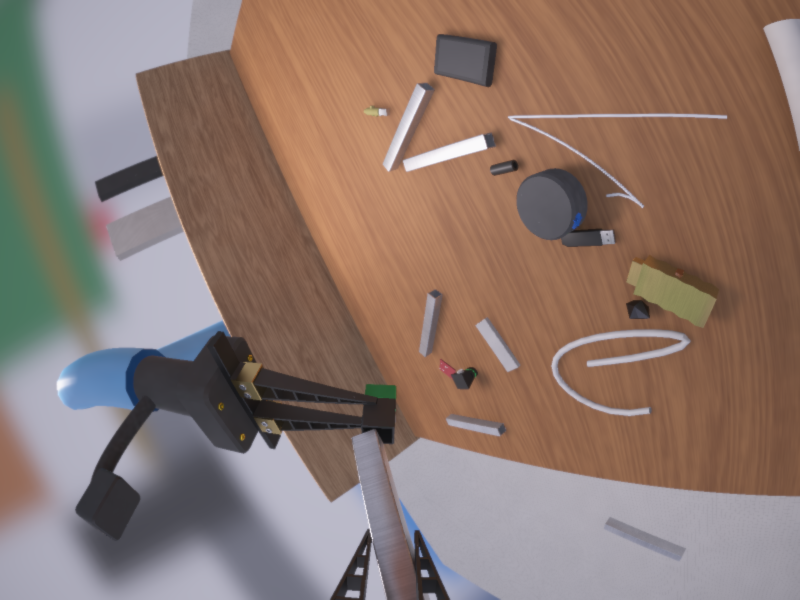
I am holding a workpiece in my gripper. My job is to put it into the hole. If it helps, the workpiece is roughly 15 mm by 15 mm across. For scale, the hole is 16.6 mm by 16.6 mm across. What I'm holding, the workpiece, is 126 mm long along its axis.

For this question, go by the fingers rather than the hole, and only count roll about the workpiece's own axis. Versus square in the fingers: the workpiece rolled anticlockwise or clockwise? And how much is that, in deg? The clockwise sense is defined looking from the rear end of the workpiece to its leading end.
19.4 degrees anticlockwise
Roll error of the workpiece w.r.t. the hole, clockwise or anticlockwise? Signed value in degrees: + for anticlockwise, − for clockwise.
17.8
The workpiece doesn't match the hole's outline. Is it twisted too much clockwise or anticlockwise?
anticlockwise
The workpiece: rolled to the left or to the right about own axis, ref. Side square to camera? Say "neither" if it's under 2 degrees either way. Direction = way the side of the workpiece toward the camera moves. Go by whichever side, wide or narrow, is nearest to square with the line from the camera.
Left
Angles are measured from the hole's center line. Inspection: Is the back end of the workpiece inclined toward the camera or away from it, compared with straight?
The back end is inclined 14.6° toward the camera.
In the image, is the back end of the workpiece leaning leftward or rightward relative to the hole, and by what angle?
Rightward, 13.0°
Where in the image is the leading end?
[367, 441]
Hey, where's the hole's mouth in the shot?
[378, 435]
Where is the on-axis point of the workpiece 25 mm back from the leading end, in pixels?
[375, 473]
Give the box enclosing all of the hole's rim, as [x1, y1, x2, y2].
[363, 427, 392, 443]
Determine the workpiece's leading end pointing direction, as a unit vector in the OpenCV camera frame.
[-0.22, -0.39, 0.89]
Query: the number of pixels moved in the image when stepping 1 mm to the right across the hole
1.7
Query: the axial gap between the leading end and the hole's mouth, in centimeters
0.3
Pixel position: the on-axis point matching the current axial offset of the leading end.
[377, 440]
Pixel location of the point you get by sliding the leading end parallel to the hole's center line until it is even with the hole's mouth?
[368, 436]
